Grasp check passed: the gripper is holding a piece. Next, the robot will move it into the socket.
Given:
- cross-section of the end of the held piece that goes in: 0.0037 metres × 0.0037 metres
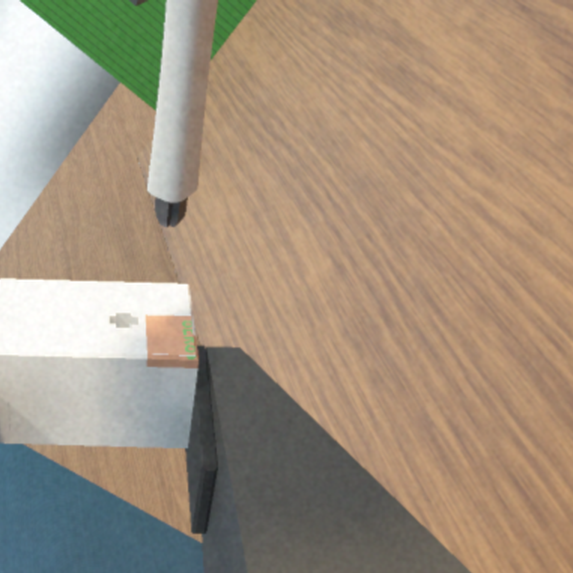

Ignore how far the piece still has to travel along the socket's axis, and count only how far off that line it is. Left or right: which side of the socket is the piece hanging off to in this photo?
right

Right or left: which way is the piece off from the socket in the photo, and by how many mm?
Right, 5.2 mm

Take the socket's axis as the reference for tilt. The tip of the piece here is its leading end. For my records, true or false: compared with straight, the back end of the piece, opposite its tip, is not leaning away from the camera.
True

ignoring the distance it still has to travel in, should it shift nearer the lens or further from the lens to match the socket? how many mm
further from the lens, 5.0 mm
